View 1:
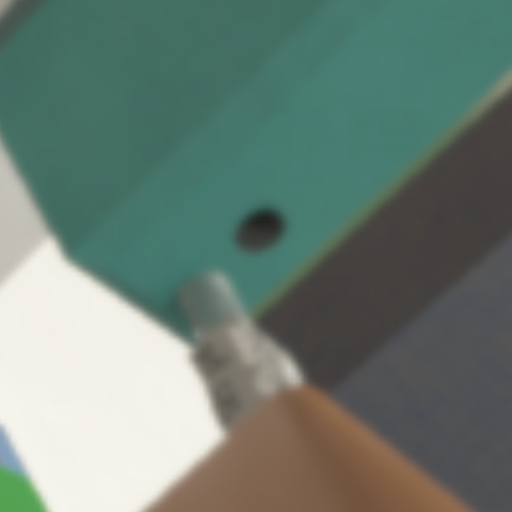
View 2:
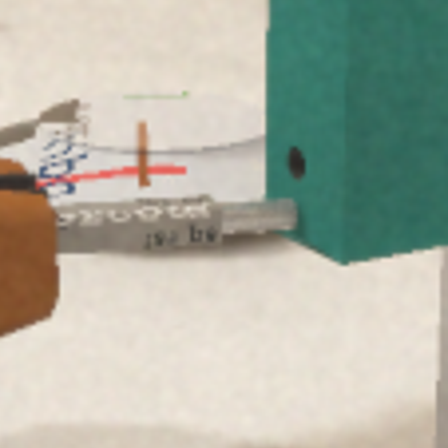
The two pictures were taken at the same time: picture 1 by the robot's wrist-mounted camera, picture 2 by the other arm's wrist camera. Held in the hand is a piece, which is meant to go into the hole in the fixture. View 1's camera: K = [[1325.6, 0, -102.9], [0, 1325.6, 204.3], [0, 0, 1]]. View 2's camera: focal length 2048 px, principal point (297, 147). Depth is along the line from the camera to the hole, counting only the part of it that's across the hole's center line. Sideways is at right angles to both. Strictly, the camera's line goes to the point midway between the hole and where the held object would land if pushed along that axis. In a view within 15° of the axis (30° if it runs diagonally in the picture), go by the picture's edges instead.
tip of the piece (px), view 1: (204, 293)
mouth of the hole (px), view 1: (260, 230)
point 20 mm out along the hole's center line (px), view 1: (404, 415)
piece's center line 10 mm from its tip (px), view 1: (240, 361)
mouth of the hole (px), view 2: (296, 163)
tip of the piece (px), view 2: (292, 213)
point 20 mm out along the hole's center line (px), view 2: (144, 185)
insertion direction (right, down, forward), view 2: [0.85, -0.12, 0.51]
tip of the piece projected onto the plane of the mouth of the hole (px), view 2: (296, 212)
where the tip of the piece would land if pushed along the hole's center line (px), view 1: (201, 288)
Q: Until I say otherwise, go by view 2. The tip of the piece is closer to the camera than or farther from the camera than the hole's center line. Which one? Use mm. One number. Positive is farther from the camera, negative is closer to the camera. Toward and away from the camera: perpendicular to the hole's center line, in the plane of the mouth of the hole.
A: 1.7
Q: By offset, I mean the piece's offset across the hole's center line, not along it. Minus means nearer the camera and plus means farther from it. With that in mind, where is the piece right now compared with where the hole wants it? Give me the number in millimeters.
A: +1.7 mm
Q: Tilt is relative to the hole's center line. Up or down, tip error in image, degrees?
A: Down 5.0°
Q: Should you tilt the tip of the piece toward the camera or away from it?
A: away
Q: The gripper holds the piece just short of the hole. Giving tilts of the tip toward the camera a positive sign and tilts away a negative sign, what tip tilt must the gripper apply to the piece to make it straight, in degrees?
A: -13.5°
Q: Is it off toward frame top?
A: No
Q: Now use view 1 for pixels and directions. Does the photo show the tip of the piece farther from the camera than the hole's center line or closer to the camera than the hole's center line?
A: farther
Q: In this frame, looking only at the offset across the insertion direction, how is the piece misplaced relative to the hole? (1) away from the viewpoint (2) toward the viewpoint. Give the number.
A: 1
